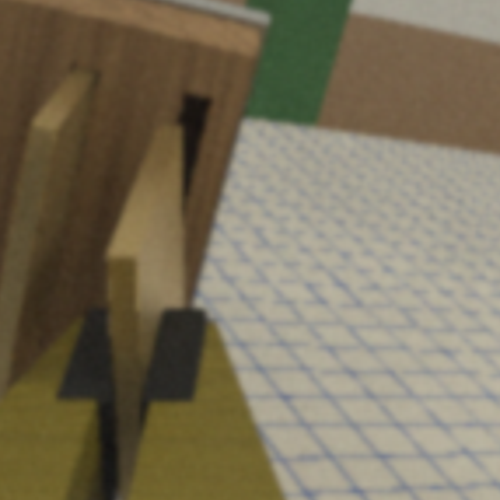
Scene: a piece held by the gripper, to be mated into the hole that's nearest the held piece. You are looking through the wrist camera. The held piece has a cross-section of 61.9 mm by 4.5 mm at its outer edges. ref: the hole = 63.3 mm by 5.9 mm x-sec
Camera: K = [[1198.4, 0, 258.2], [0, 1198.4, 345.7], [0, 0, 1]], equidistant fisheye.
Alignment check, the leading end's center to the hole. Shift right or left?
Left
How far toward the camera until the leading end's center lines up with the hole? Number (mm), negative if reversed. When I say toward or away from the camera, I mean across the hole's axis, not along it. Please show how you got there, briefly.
Leading end at (172, 271), hole at (162, 238)
Gap along the axis ≈ 7.0 mm
Pushed straight in, it lands at (175, 258)
Its miss has a component of 17.1 px away from the camera
Scale that way ≈ 4.43 px/mm
Offset = 17.1 / 4.43 = 3.9 mm
Answer: 3.9
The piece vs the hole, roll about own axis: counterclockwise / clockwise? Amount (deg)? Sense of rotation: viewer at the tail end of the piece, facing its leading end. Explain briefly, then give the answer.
Across its leading end, its midline runs from (162, 271) to (183, 271)
Matched to the hole, that would run from (162, 268) to (183, 273)
So it's rolled about 14° counterclockwise
Answer: Counterclockwise, 14°
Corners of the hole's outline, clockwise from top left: (184, 91), (212, 98), (143, 371), (117, 365)
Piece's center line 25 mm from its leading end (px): (160, 320)
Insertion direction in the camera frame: [0.02, -0.43, 0.90]
